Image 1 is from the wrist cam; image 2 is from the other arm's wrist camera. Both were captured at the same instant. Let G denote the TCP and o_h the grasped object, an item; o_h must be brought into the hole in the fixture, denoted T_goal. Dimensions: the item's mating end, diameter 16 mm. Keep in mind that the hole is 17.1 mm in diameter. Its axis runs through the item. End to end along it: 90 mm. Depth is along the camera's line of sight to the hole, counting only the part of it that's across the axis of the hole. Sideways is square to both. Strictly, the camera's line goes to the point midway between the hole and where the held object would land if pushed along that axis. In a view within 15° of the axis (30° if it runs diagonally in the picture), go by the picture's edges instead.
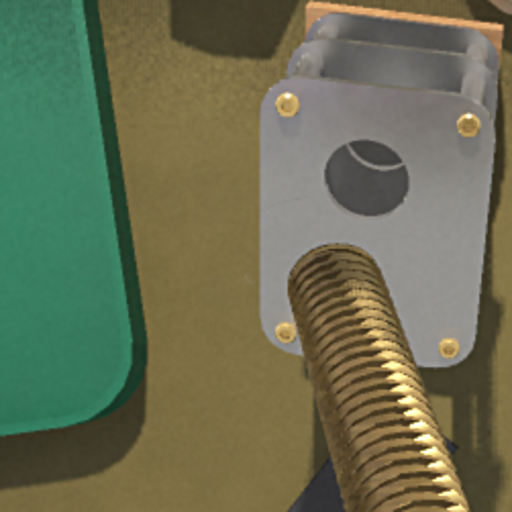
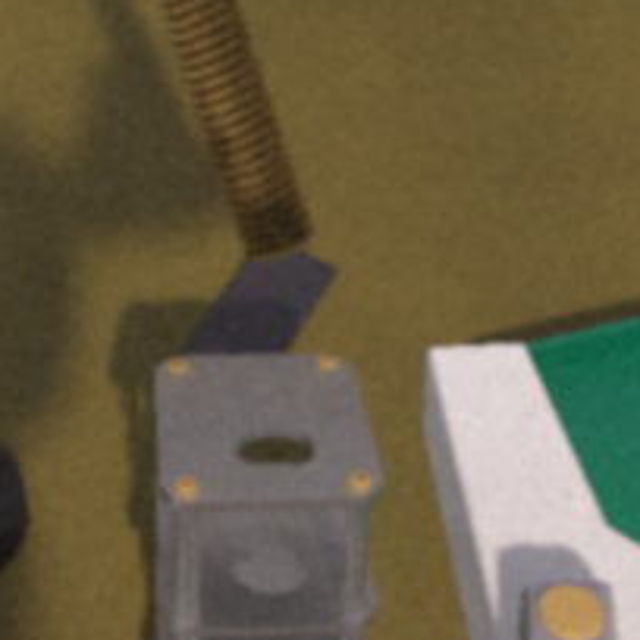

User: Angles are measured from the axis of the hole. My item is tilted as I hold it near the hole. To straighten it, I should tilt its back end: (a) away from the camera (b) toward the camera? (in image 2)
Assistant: b
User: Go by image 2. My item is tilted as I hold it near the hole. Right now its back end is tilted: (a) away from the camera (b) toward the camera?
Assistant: a
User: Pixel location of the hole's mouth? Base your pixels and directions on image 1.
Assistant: [366, 180]
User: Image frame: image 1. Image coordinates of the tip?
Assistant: [334, 281]
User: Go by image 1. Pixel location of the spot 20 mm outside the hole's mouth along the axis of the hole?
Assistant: [354, 218]
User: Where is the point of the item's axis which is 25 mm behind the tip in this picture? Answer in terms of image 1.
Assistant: [363, 373]
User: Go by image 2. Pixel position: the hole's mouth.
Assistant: [275, 448]
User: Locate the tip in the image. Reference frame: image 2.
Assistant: [280, 247]
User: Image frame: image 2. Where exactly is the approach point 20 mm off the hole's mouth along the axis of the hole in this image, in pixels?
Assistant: [277, 365]
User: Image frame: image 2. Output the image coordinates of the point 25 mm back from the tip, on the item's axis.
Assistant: [242, 133]
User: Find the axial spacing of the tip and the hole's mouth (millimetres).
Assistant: 47
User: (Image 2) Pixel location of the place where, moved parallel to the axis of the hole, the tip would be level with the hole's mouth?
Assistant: [276, 447]
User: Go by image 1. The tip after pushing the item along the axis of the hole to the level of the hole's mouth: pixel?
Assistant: [365, 182]
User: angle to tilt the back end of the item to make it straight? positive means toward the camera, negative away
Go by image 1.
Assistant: +3.5°
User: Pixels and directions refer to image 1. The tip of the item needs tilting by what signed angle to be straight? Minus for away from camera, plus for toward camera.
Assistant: -3.5°
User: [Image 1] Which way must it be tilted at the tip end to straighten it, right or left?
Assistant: right
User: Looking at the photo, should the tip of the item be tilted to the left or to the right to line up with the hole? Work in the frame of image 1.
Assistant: To the right.
